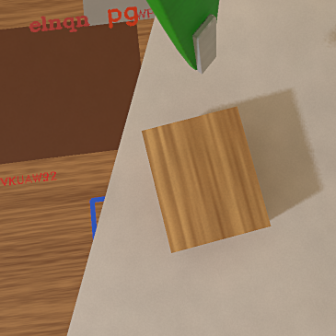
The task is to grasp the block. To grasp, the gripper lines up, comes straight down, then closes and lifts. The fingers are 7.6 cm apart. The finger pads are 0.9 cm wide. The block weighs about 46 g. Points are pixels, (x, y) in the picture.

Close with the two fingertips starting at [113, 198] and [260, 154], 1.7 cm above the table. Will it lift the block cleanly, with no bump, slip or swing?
Yes.
